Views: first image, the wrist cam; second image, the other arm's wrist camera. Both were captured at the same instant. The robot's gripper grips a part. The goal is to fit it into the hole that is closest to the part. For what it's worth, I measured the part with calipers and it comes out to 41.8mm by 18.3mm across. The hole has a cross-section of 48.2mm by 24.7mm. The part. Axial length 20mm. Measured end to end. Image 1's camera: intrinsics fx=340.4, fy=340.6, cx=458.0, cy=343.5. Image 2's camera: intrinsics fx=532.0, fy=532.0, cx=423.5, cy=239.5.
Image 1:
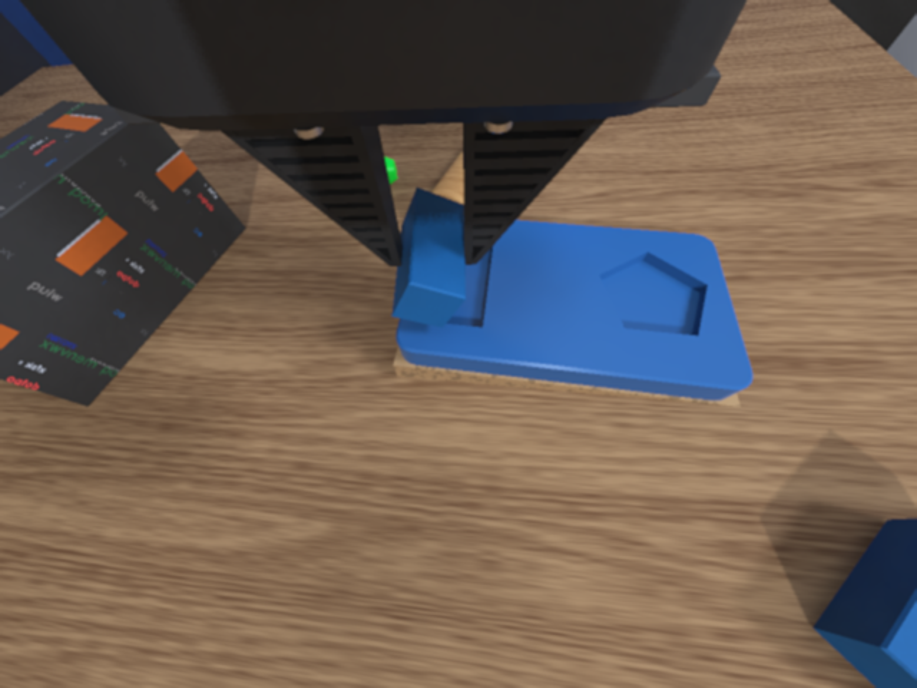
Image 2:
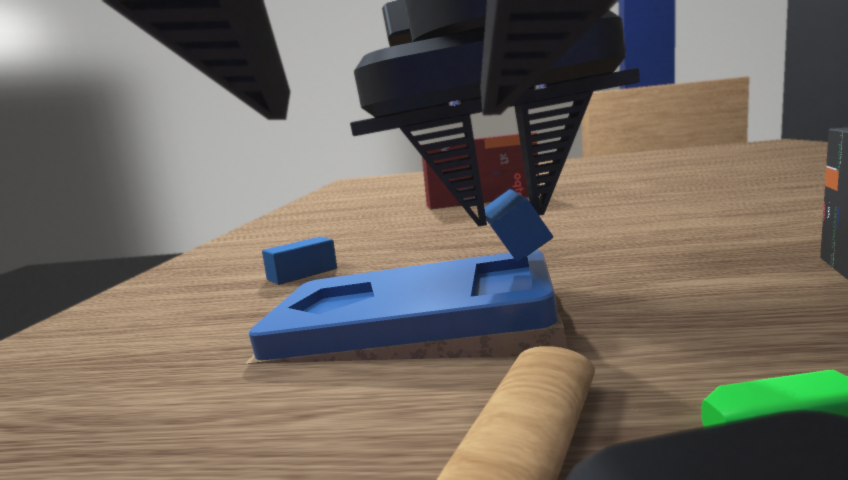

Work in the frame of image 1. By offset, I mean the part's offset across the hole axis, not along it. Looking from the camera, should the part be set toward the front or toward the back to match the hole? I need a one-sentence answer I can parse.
It should be set toward the back.

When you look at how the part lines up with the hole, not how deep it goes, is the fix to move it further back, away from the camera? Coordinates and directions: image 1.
Yes

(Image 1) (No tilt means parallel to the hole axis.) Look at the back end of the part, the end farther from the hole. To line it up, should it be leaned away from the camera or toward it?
Away

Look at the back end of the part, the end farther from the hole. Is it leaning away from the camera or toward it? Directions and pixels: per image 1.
Toward it

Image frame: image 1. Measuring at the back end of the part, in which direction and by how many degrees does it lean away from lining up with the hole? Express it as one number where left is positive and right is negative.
-26°

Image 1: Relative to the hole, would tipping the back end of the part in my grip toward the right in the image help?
No

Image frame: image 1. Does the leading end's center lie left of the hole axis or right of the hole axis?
Left

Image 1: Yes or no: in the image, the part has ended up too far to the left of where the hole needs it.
Yes

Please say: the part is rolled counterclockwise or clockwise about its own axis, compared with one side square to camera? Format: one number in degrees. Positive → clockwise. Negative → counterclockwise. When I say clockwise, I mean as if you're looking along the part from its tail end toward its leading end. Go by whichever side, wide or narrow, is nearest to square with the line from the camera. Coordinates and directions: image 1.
-19

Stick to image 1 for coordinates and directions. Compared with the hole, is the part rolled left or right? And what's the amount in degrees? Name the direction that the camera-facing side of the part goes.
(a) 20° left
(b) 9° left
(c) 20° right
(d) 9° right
d

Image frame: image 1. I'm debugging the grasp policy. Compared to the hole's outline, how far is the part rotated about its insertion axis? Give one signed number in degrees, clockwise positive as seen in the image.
-9°
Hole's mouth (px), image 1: (459,275)
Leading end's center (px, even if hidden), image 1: (420,275)
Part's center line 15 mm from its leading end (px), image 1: (434,249)
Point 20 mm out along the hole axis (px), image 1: (458,238)
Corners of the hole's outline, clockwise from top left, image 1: (439,231), (494,235), (482,327), (418,320)
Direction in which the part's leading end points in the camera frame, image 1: [-0.41, 0.42, 0.81]
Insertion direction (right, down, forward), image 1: [0.03, 0.48, 0.88]
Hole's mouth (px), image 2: (501,274)
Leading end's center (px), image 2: (526,241)
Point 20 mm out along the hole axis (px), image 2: (494,230)
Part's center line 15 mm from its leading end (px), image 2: (507,214)
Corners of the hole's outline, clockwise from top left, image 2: (476,263), (527,256), (533,288), (470,296)
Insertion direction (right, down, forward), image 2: [0.18, 0.96, 0.20]
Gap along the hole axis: 11 mm
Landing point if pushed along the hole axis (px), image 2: (530,264)
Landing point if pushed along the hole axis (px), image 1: (423,293)
